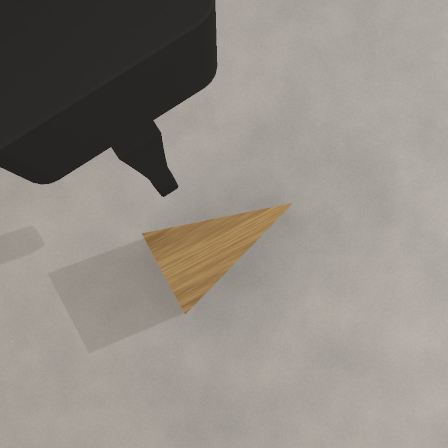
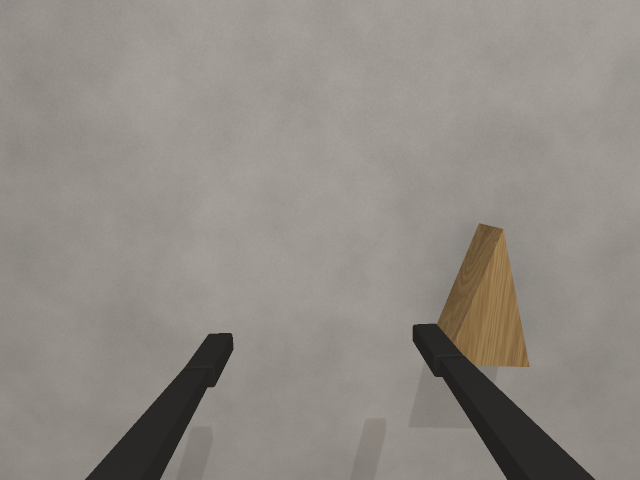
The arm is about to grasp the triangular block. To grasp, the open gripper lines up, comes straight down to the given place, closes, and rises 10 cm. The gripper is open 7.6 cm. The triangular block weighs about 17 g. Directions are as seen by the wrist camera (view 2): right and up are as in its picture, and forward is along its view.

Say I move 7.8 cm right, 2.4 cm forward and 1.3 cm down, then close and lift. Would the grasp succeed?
Yes
